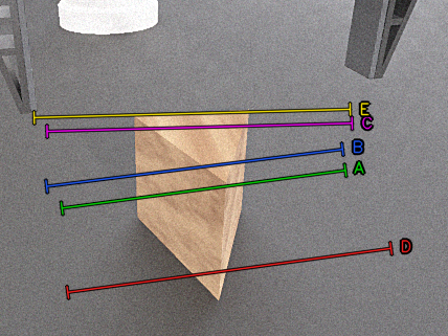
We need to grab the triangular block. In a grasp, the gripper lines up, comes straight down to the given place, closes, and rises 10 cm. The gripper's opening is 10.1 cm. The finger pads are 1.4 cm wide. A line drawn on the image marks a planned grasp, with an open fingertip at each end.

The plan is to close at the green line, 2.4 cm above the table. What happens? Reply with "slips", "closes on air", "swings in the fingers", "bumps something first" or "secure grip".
secure grip
